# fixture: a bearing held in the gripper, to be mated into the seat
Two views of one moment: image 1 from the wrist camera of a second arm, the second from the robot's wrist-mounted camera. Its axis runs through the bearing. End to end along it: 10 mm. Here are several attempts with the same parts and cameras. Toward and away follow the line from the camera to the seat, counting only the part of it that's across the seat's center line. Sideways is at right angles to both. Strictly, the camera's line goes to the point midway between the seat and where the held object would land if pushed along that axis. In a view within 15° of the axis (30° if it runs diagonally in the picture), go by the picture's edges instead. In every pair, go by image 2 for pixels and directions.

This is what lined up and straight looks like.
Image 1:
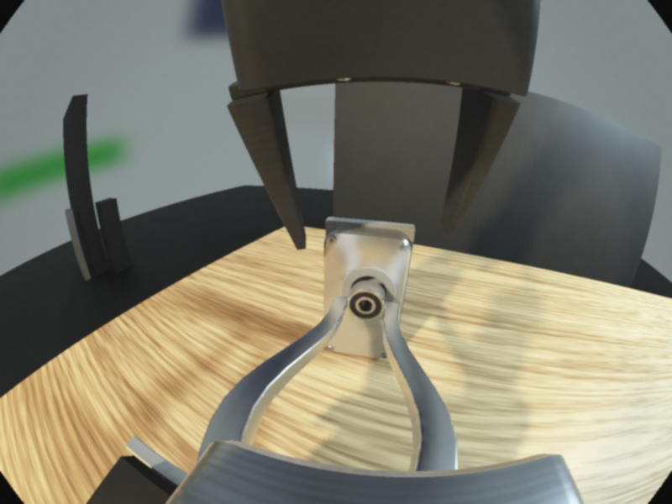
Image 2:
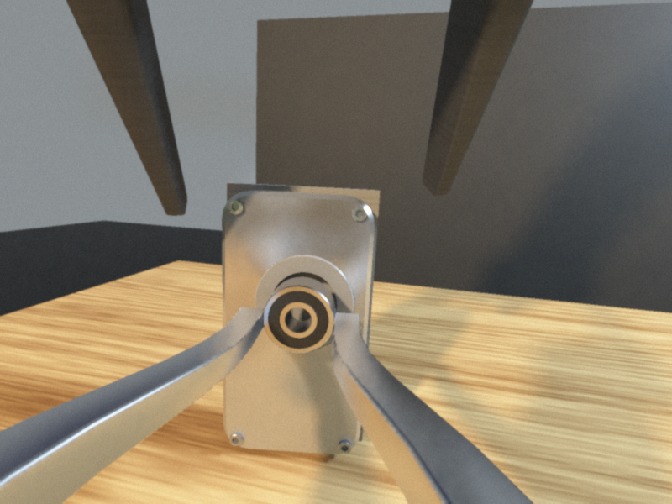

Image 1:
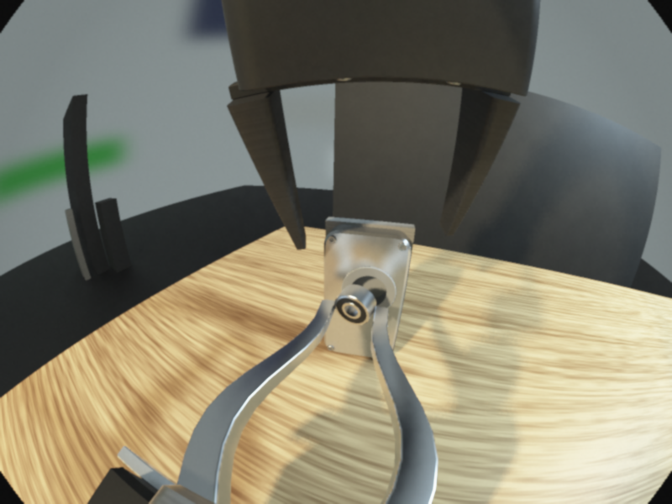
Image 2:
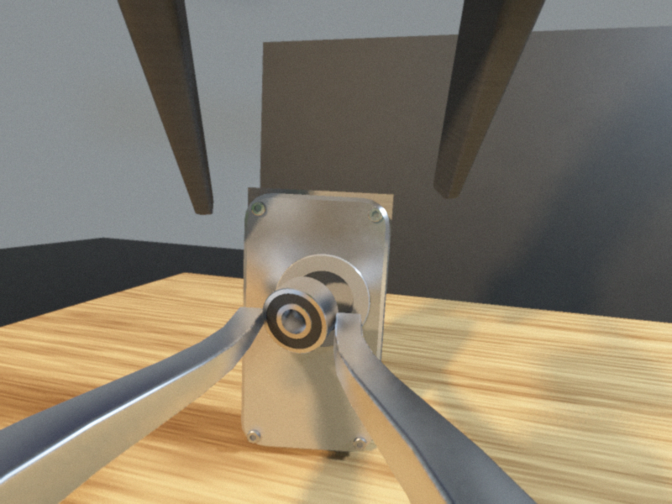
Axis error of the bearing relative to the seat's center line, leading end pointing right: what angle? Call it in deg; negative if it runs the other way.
13.3
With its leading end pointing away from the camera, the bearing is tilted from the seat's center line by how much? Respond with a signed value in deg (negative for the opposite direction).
-13.3
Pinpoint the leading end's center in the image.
(306,307)
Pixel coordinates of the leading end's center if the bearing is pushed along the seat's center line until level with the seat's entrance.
(309,299)

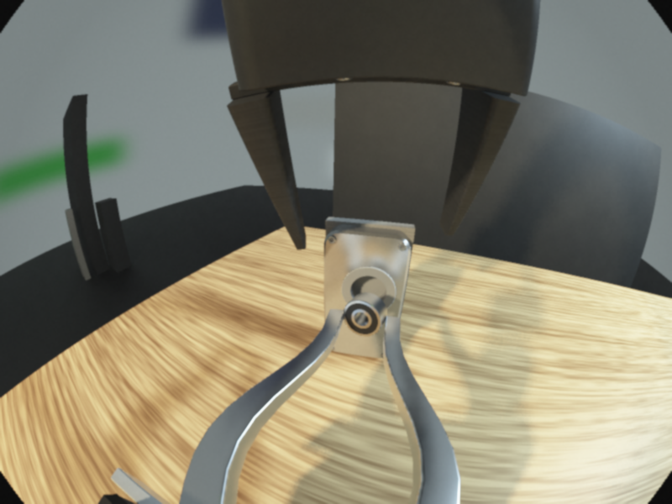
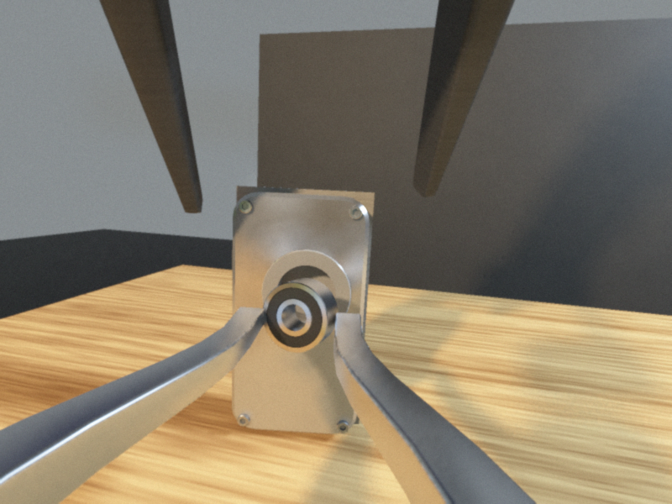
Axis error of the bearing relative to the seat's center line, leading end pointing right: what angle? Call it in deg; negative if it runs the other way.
16.9
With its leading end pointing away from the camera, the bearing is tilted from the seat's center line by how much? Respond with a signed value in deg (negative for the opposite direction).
0.1
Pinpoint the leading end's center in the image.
(306,310)
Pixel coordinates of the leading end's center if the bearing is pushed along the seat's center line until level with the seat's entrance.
(312,295)

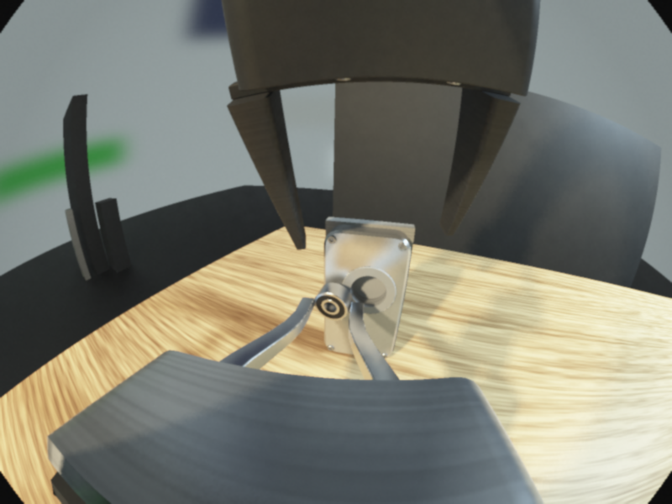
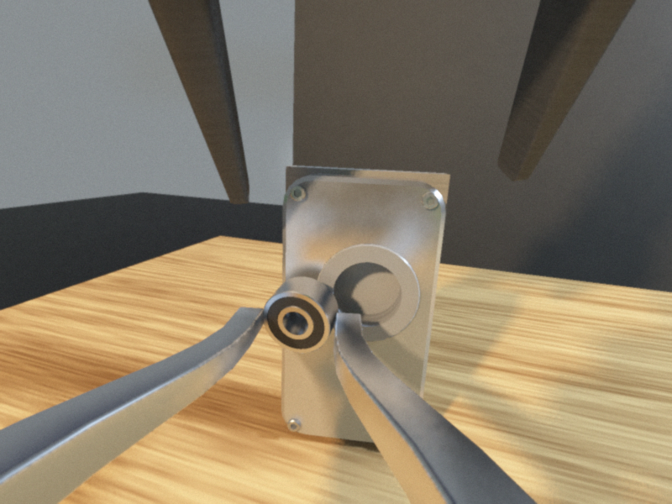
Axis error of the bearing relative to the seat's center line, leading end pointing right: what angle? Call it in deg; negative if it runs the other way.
5.6
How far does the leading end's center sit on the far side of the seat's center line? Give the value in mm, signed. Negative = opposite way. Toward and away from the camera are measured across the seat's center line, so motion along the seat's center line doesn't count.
8.9
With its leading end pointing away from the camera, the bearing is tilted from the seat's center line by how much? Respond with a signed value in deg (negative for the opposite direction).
-8.9
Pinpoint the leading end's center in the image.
(306,306)
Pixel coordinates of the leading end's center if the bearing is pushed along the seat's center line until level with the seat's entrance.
(307,303)

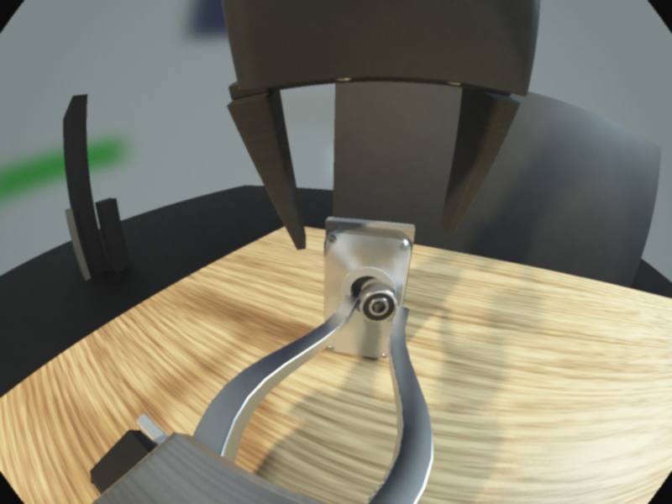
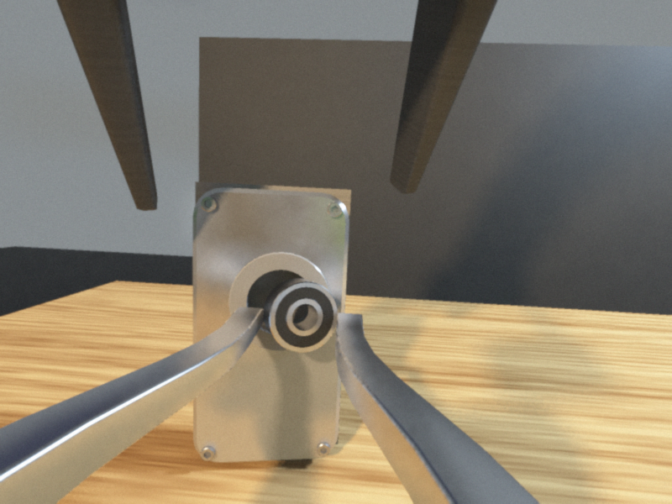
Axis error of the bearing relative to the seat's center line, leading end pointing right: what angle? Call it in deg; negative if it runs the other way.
-13.8
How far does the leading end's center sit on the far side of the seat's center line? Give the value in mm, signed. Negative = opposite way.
1.9
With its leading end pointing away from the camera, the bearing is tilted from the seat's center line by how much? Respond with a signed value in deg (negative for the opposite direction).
5.4
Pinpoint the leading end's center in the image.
(296,311)
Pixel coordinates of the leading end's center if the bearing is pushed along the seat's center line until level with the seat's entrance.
(296,308)
